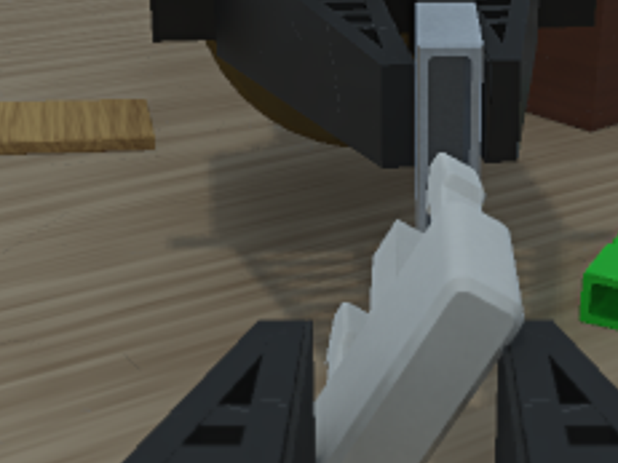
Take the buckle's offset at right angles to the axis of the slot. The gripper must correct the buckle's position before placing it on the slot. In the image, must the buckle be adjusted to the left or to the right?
To the right
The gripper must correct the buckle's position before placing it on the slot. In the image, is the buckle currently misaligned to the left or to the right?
To the left
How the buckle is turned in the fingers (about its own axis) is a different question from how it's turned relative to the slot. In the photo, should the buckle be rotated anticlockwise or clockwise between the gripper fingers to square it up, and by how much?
It should be rotated 30° anticlockwise between the fingers.
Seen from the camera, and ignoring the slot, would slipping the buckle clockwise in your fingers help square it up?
No
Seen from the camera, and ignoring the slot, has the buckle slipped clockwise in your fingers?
Yes
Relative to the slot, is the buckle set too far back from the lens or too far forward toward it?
Too far back from the lens, 4 mm.
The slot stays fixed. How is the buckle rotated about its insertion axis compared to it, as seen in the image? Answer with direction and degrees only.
clockwise 30 degrees
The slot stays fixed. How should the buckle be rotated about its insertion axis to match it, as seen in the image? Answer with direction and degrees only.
counterclockwise 30 degrees
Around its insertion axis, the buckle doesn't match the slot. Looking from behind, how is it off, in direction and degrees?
Clockwise by 30°
